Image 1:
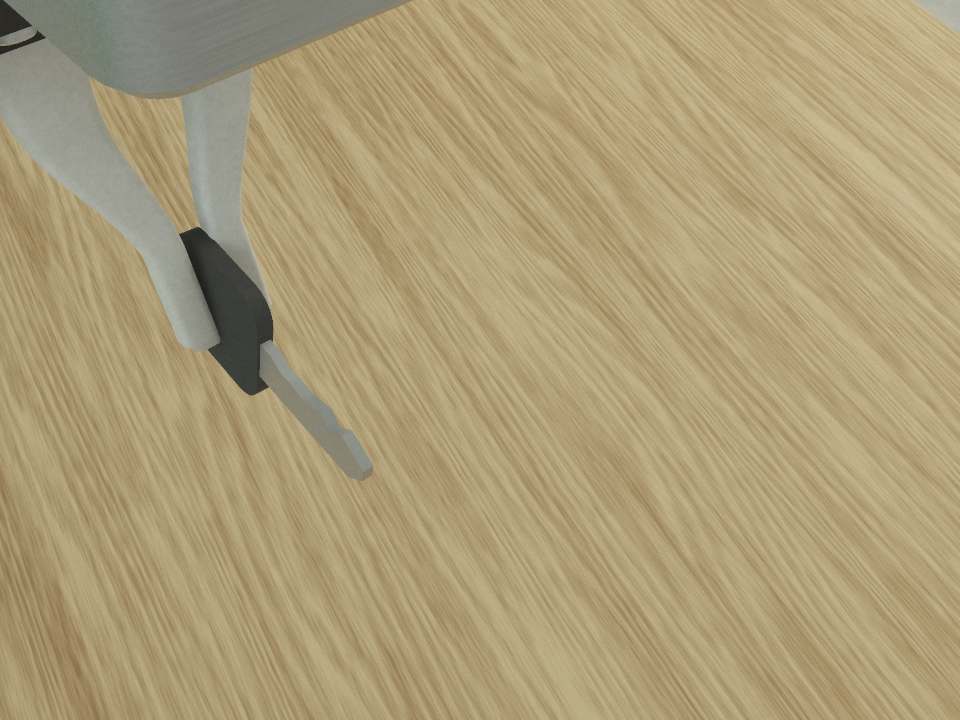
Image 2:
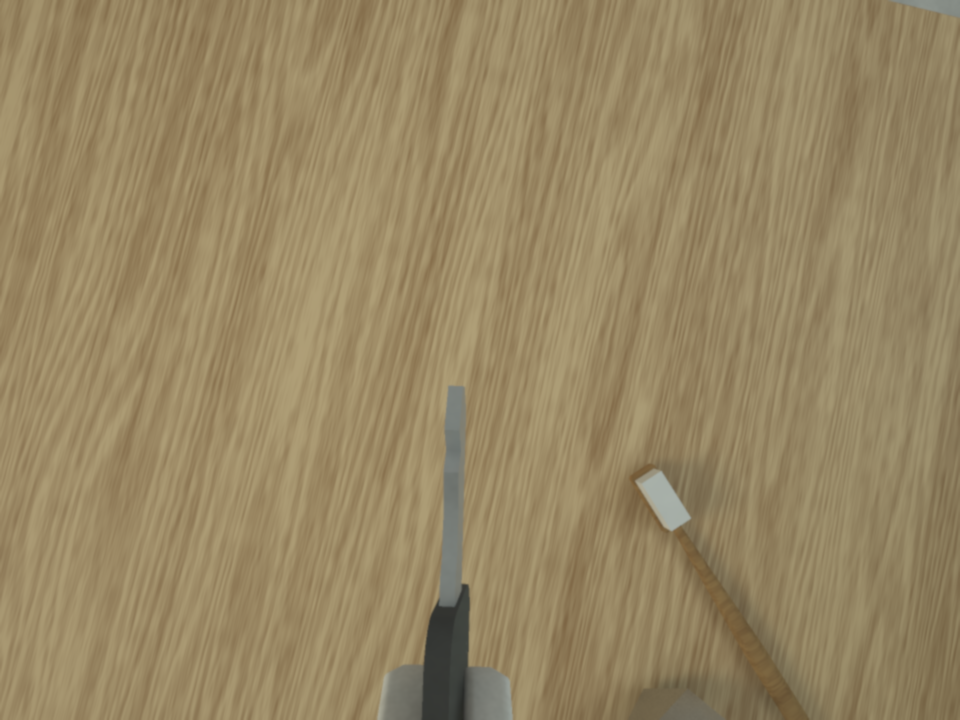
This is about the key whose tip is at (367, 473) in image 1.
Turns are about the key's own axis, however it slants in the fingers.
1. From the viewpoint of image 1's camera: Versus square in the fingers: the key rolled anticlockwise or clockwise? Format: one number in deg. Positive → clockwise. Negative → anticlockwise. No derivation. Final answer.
6

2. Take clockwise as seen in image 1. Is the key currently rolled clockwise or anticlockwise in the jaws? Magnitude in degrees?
clockwise, 6 degrees
